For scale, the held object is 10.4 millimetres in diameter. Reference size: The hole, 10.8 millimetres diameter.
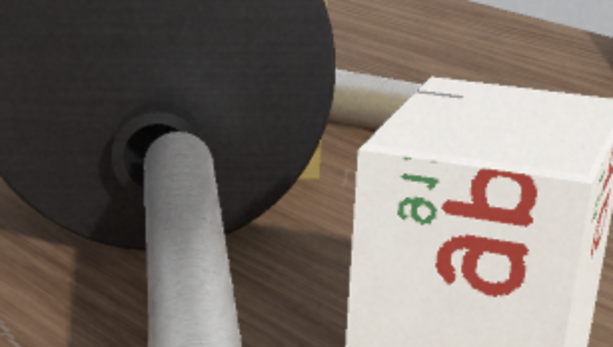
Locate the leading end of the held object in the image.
(178, 165)
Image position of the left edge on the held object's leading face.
(144, 162)
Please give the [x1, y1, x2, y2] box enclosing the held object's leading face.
[144, 132, 212, 197]
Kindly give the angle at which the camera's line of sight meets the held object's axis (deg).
20°
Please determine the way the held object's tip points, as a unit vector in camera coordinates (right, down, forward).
[-0.06, -0.55, 0.84]
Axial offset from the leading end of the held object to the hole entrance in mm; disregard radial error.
1.7 mm
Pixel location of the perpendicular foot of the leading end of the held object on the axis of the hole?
(158, 162)
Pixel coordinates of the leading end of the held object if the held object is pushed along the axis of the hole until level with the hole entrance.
(178, 161)
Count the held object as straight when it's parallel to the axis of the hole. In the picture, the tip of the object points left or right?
left
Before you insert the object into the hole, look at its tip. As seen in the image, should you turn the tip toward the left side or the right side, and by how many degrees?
The right side, 3 degrees
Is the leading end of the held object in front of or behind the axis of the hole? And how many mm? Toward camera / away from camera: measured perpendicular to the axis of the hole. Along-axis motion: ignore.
Behind, 0.1 mm
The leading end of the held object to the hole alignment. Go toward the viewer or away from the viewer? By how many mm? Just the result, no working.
Toward, 0.1 mm
